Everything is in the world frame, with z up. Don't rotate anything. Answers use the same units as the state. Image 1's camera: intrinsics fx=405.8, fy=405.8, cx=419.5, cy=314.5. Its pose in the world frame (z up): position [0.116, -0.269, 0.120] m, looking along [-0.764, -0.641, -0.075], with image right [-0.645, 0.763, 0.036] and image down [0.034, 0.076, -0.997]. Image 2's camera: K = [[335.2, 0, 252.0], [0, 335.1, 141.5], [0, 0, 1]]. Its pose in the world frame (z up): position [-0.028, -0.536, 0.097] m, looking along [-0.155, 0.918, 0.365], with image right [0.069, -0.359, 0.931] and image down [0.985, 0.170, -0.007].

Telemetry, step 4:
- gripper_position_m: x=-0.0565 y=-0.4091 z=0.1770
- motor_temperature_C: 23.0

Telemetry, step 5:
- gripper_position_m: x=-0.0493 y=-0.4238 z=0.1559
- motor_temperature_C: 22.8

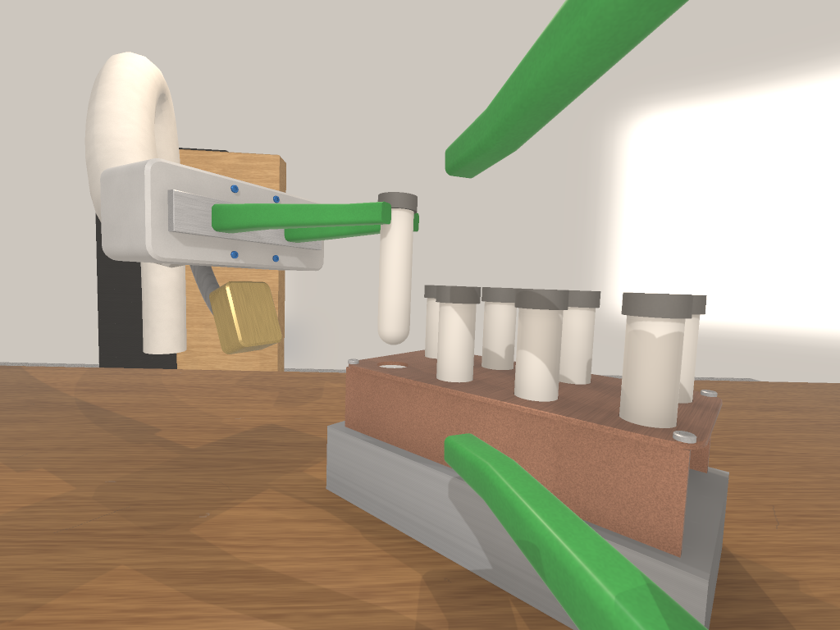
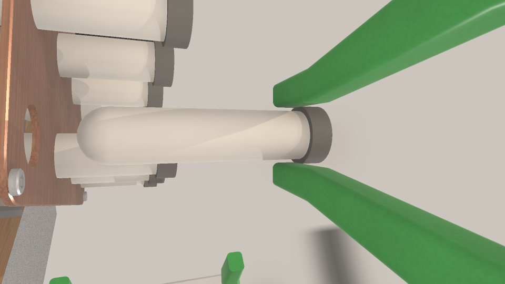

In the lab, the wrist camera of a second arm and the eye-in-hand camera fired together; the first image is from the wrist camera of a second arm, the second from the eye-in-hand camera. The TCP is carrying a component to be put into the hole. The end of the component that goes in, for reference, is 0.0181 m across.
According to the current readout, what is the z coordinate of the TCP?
0.1559
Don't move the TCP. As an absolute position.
x=-0.0493 y=-0.4238 z=0.1559
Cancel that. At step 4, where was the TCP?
x=-0.0565 y=-0.4091 z=0.1770
